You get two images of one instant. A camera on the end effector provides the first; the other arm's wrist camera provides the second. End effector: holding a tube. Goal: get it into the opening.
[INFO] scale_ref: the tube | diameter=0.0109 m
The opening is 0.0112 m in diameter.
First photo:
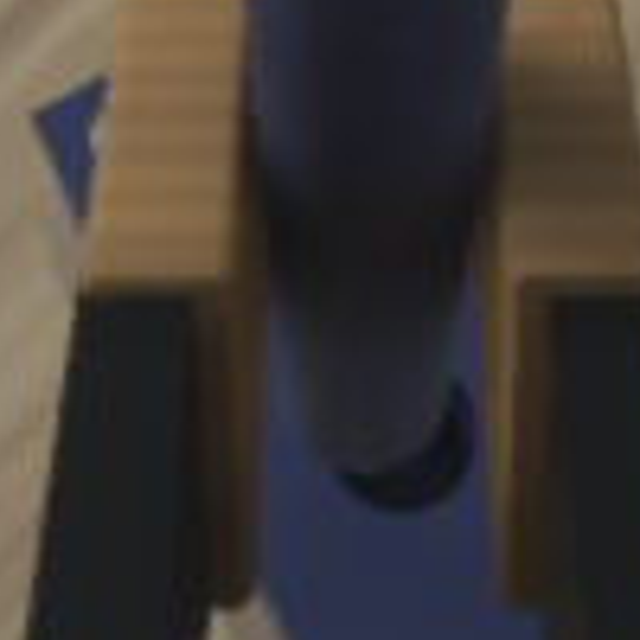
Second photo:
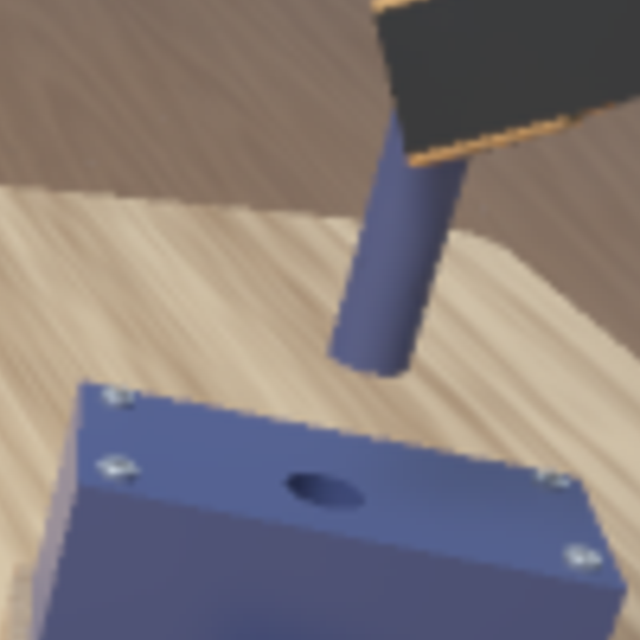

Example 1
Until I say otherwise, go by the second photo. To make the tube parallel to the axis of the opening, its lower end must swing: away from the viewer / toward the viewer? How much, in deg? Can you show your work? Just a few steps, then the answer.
If it were straight, the tube would be seen about 71° from end-on
It's seen about 72° from end-on
Its top leans 72 - 71 = 1° away from the viewer, so its lower end points toward the viewer
Answer: 1° away
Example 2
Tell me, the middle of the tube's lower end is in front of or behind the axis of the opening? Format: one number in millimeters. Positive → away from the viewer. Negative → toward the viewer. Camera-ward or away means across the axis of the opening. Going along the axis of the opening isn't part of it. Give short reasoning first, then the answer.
Lower end at (368, 360), opening at (325, 491)
Gap along the axis ≈ 20.5 mm
Pushed straight in, it lands at (325, 499)
Its miss has a component of 8.1 px toward the viewer
Scale that way ≈ 2.83 px/mm
Offset = 8.1 / 2.83 = 2.9 mm
Answer: -2.9
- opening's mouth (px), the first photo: (400, 430)
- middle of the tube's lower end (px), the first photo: (363, 383)
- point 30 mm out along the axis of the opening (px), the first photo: (404, 325)
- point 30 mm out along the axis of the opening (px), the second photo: (387, 285)
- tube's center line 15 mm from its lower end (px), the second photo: (398, 251)
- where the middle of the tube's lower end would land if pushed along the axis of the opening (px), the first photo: (364, 449)
